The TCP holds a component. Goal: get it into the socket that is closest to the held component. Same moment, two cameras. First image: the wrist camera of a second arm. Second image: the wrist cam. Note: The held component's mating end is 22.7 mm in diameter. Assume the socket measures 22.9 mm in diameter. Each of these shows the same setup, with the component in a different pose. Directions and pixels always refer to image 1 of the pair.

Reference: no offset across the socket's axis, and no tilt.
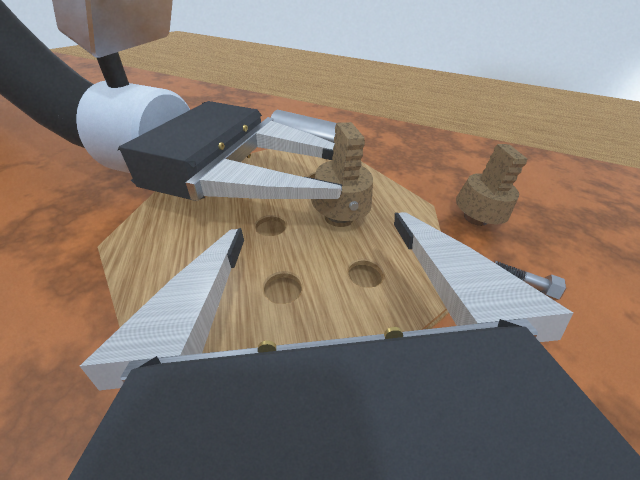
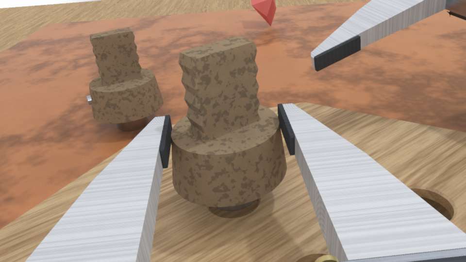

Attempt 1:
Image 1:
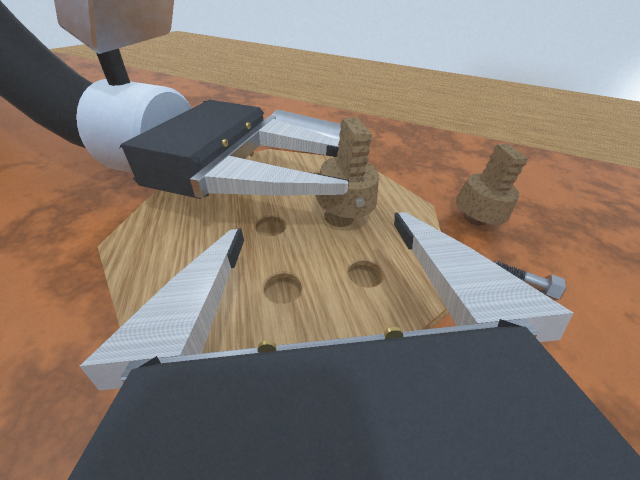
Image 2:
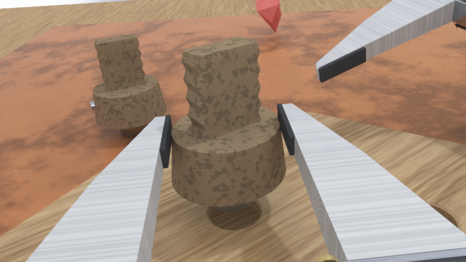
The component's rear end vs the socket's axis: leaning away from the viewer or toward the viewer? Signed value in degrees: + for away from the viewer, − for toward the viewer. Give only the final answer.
-1

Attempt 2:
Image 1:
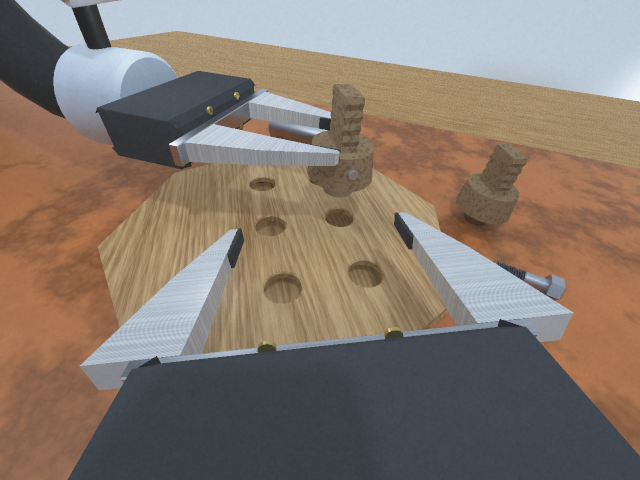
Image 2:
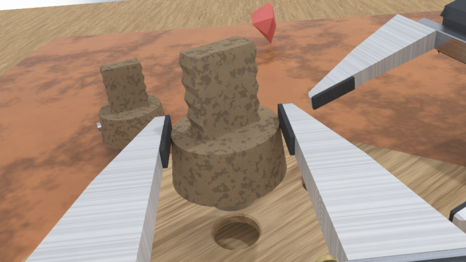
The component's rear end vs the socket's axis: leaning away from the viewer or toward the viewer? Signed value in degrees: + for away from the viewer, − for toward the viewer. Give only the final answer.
0

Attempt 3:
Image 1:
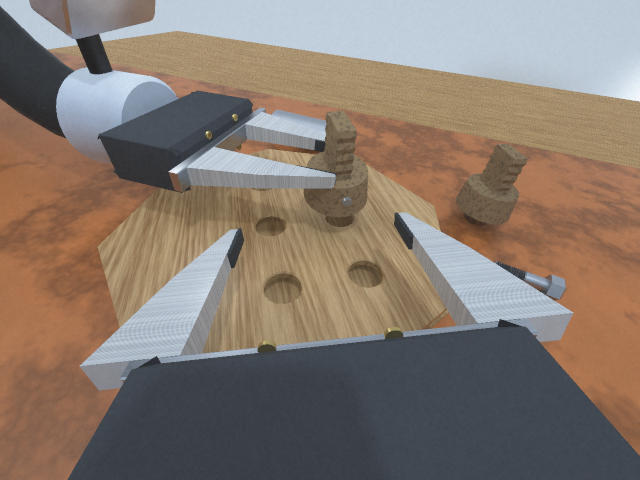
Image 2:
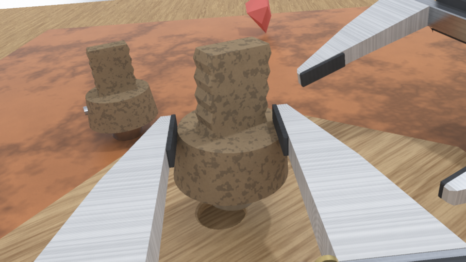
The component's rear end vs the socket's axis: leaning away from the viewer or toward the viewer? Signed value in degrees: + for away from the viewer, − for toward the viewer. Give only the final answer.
-5

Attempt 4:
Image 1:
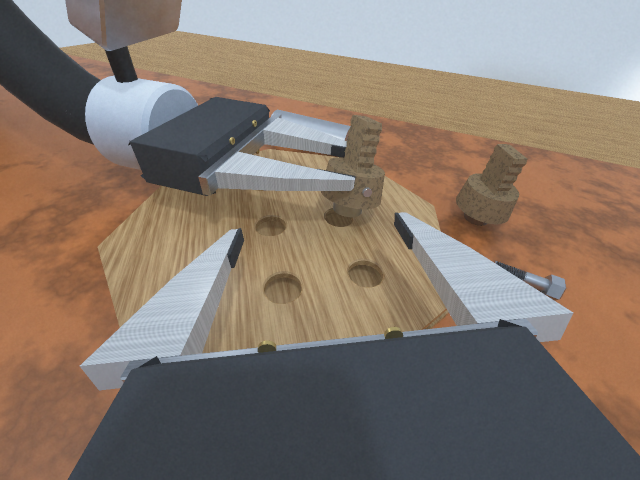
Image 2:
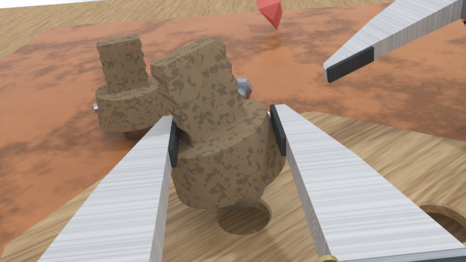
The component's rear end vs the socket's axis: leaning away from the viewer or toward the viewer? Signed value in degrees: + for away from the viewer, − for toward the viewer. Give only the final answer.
+13
